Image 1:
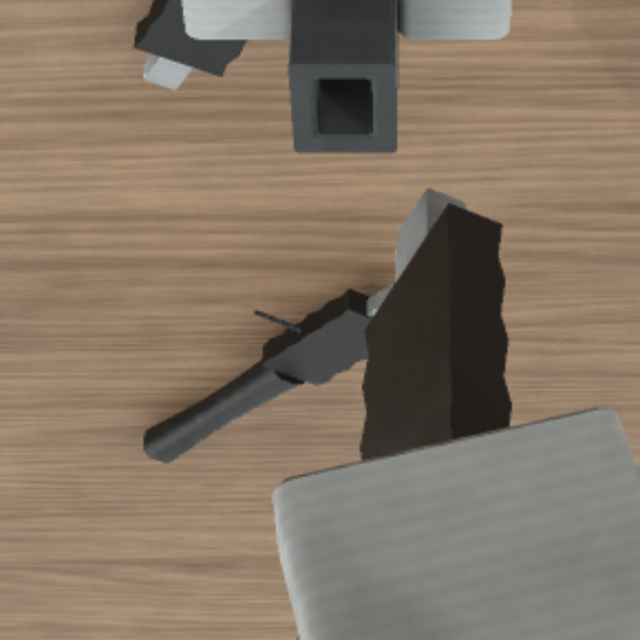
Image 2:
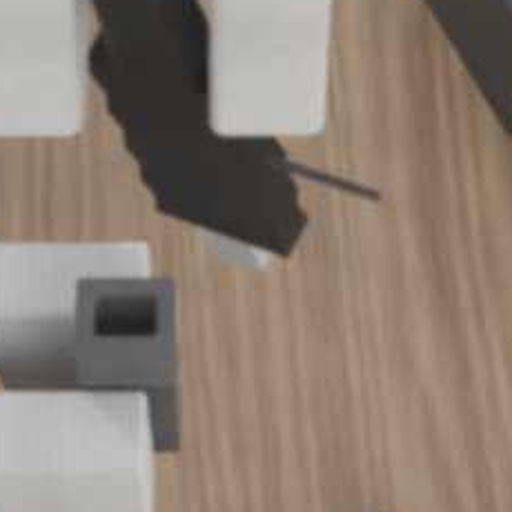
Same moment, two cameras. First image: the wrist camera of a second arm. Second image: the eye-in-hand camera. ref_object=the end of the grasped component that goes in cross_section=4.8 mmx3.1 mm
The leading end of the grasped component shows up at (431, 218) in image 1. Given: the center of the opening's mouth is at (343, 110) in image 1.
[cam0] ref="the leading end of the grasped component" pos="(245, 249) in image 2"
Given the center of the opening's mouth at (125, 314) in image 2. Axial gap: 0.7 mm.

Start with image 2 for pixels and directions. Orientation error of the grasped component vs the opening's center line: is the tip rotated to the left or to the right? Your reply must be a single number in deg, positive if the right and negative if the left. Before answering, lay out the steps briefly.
Tip at (245, 249)
30 mm back along its center line: (170, 64)
If it were straight, that would be at (250, 58)
The difference has a component of 80.9 px to the left
At about 13.95 px/mm, that's 80.9 / 13.95 = 5.8 mm
Its back end leans asin(5.8 / 30) = 11° that way, so its tip points to the right
Answer: 11

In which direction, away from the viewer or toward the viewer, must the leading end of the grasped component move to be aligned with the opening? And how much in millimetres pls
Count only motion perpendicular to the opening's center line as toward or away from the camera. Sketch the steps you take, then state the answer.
Image 2: tip at (245, 249), opening at (125, 314)
Image 1: tip at (431, 218), opening at (343, 110)
Let g be the gap along the axis, d the offset away from image 2's camera, and s the offset to the right in image 2
s ≈ 10.4 mm
In image 2 it looks 4.5 mm out along the axis: 0.43 g + 0.9 d - 0.07 s = 4.5
In image 1 it looks 7.3 mm out along the axis: 0.73 g - 0.06 d + 0.68 s = 7.3
Solving: g = 0.8 mm, d = 5.4 mm
Answer: 5.4 mm toward

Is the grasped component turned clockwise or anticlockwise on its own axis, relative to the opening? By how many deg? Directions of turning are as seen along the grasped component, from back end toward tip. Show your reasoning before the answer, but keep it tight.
Across its tip, its midline runs from (237, 264) to (253, 233)
Matched to the opening, that would run from (245, 265) to (245, 232)
So it's rolled about 27° clockwise
Answer: 27 degrees clockwise
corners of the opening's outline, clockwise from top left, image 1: (313, 81), (372, 81), (373, 137), (316, 137)
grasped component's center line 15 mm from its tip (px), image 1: (432, 368)
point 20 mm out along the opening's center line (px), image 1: (335, 360)
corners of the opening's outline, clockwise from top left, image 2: (93, 294), (157, 294), (156, 334), (92, 334)
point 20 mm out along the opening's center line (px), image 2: (113, 201)
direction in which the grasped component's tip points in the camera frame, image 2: [0.21, 0.45, 0.87]
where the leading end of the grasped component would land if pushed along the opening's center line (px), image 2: (245, 252)
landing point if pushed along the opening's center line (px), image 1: (431, 210)

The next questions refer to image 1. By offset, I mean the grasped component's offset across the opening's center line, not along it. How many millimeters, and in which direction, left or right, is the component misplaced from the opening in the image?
6.0 mm, right

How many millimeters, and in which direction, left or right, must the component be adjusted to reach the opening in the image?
6.0 mm, left

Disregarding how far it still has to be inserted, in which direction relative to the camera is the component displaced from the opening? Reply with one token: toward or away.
away

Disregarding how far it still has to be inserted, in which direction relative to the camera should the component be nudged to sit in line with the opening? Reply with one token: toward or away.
toward
